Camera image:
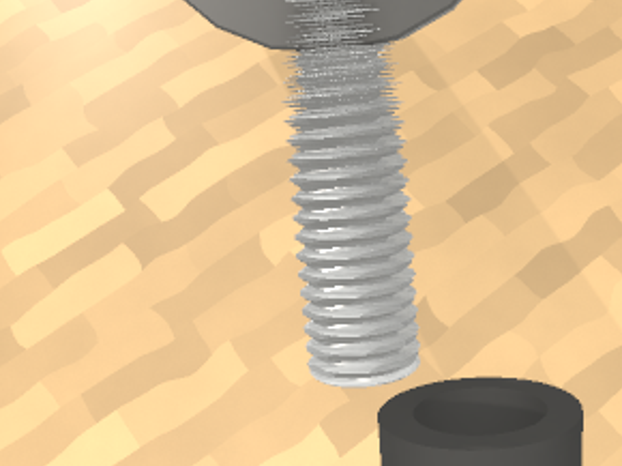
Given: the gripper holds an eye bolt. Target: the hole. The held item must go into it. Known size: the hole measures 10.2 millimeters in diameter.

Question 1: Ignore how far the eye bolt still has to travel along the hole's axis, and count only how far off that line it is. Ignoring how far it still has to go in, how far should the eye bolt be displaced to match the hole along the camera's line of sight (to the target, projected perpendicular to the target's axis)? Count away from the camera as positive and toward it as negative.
-10.7 mm

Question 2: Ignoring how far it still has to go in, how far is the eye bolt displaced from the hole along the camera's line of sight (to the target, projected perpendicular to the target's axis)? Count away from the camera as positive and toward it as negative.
+10.7 mm

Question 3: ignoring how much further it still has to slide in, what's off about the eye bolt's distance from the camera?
it's too far

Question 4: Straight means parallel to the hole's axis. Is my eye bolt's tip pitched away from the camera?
Yes.

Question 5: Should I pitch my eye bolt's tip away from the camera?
No.

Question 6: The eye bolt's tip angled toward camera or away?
away

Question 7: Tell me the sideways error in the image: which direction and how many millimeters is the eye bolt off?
Left, 9.1 mm

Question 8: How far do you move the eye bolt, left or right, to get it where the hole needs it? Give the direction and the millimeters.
9.1 mm right

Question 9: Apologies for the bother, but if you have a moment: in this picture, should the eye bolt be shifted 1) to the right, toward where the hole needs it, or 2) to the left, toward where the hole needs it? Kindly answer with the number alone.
1
